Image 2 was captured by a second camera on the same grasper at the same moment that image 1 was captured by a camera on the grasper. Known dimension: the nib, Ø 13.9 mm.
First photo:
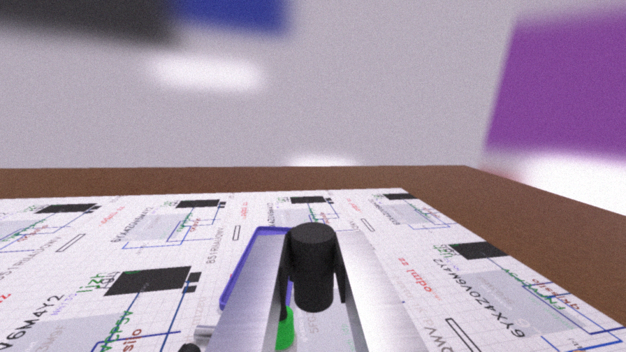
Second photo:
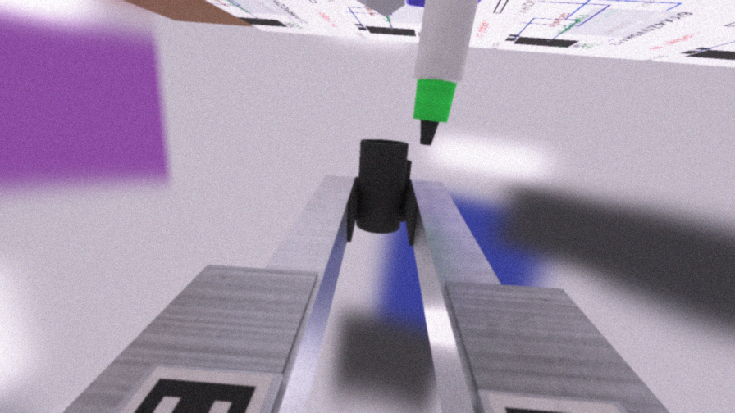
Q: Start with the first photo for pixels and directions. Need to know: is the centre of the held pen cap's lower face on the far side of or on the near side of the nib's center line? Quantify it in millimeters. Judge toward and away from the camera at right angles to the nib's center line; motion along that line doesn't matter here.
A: 0.8 mm to the far side
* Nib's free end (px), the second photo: (425, 144)
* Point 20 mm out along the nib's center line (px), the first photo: (280, 263)
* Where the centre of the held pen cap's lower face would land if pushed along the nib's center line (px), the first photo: (313, 298)
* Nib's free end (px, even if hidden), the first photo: (280, 299)
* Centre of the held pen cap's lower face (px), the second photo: (384, 141)
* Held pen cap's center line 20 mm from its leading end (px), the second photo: (380, 191)
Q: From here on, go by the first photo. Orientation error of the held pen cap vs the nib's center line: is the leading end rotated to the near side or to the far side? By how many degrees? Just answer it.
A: 1 degree to the near side
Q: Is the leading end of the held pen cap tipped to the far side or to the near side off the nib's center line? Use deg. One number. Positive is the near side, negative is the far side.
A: 1
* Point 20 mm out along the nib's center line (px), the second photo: (416, 195)
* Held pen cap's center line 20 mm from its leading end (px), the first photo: (313, 260)
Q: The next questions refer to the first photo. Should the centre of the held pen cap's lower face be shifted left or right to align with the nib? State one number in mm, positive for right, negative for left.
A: -15.5
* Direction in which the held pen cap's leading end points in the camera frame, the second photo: [0.06, -0.95, -0.31]
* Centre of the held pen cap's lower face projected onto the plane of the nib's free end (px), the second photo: (384, 139)
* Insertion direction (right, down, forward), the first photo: [-0.04, 0.96, 0.28]
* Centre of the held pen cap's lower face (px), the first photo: (313, 297)
